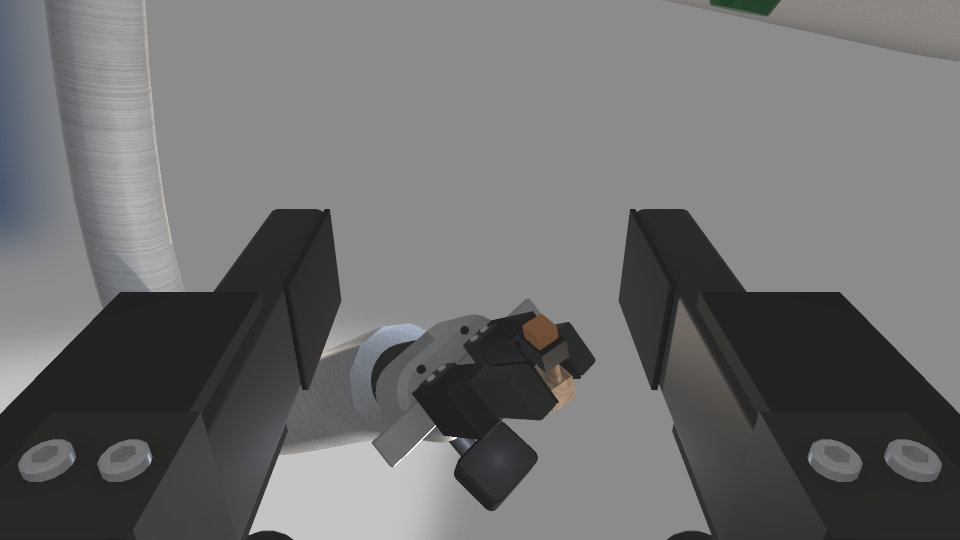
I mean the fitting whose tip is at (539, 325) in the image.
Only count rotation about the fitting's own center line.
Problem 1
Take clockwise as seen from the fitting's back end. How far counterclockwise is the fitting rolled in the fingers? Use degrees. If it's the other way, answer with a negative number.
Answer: +14
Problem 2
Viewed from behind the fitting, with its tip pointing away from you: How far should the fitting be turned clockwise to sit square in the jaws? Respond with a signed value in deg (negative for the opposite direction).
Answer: +14
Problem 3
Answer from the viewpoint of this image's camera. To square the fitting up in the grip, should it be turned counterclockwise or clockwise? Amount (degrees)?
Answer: 14° counterclockwise
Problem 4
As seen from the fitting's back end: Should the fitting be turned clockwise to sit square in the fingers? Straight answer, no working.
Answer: yes
